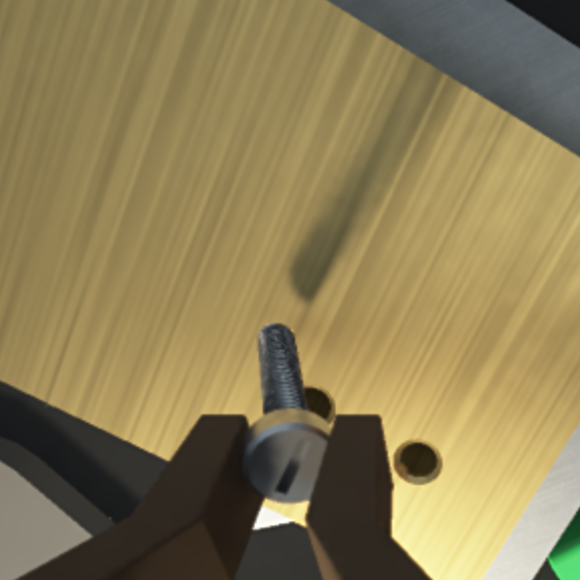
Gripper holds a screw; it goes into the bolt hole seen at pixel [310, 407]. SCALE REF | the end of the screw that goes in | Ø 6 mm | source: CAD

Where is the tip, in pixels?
[276, 338]

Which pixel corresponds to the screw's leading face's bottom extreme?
[278, 354]

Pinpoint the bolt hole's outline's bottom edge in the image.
[312, 425]

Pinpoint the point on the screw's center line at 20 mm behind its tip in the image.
[282, 389]

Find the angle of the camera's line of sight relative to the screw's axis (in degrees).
21

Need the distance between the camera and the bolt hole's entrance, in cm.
14.0 cm

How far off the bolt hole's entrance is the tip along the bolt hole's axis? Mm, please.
5.9 mm

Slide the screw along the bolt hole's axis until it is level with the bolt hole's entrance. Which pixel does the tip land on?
[287, 331]

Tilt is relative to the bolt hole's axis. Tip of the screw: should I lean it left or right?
Right.

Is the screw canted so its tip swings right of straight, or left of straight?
Left

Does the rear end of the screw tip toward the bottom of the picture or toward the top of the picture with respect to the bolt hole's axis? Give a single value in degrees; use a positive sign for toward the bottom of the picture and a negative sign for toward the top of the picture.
9

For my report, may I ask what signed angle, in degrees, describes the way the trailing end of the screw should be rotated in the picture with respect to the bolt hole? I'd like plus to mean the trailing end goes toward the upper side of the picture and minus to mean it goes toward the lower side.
+9°

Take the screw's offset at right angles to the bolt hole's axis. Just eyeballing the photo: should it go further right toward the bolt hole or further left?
It should go further right.

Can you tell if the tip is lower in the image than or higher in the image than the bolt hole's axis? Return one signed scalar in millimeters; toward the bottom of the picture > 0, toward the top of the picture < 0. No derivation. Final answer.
-13.8

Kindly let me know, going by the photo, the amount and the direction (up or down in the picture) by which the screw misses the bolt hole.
Up, 13.8 mm
